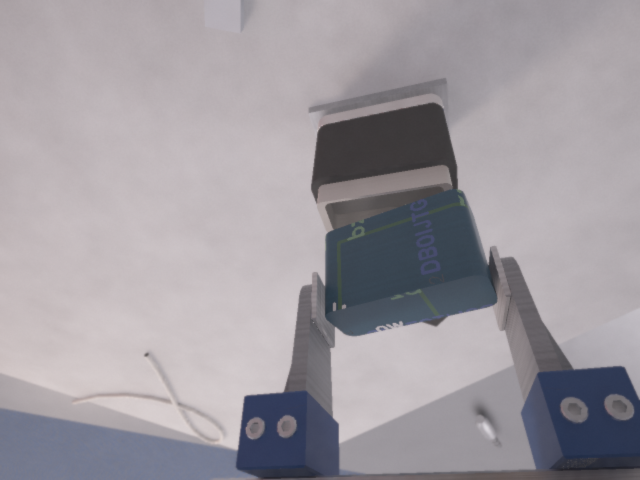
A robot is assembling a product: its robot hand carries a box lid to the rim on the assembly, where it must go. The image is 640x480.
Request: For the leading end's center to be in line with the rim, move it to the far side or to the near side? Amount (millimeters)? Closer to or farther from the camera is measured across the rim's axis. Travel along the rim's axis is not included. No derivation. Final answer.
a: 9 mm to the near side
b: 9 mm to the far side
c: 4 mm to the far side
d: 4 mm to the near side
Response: d
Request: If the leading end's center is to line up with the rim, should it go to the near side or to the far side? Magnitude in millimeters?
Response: Near side, 4 mm
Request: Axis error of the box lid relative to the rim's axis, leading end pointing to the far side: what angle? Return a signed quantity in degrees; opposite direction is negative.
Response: -4
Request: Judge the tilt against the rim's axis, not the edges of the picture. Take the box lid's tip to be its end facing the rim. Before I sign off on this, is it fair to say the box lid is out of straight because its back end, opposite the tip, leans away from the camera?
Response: Yes
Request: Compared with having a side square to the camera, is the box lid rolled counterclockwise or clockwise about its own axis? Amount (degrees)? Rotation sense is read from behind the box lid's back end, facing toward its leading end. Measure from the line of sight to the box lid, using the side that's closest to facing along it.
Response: Counterclockwise, 17°
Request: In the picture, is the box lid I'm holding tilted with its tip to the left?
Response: Yes
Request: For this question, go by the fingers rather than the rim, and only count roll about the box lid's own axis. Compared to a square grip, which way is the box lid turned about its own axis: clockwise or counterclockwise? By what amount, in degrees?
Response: Counterclockwise, 14°
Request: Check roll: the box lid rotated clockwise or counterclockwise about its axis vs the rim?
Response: Counterclockwise
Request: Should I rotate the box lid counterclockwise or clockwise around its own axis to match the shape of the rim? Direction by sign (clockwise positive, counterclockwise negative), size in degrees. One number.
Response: 14
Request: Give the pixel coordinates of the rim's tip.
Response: (384, 210)
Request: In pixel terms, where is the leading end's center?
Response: (396, 227)
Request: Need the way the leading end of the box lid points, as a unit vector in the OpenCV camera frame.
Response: [0.01, -0.80, 0.61]
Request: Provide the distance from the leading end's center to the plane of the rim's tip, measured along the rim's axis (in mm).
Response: 6 mm
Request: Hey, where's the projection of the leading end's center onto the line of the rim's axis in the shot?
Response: (385, 221)
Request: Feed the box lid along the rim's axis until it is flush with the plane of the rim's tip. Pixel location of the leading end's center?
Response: (396, 216)
